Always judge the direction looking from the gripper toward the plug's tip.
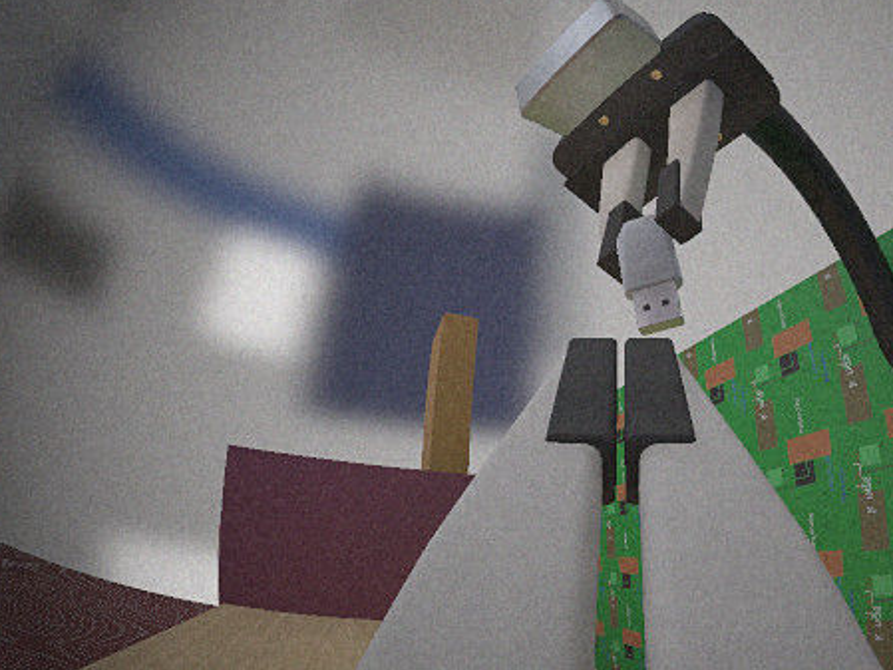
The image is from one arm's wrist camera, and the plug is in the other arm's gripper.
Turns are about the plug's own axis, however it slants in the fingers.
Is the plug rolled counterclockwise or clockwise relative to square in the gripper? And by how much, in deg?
Counterclockwise, 27 deg
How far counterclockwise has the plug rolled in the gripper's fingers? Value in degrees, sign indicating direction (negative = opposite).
27
